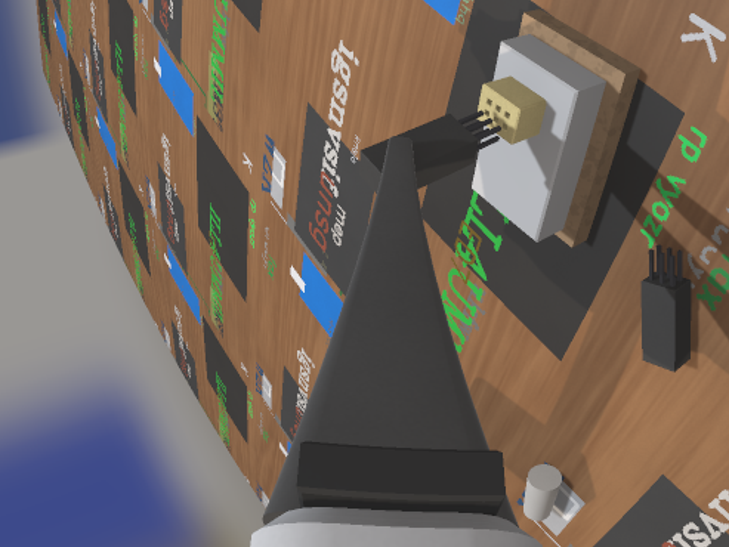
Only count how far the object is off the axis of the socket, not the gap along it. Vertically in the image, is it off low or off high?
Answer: Low
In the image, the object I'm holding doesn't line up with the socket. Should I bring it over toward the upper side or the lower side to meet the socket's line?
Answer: upper
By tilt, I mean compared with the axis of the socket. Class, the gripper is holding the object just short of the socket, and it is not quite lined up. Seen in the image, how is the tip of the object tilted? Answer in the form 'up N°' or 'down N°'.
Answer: up 4°
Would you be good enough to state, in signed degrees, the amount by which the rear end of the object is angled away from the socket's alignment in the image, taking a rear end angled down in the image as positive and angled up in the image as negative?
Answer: +4°
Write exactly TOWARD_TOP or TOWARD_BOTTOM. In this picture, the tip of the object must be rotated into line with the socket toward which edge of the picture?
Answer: TOWARD_BOTTOM
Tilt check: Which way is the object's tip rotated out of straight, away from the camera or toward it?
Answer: The tip is rotated 5° toward the camera.
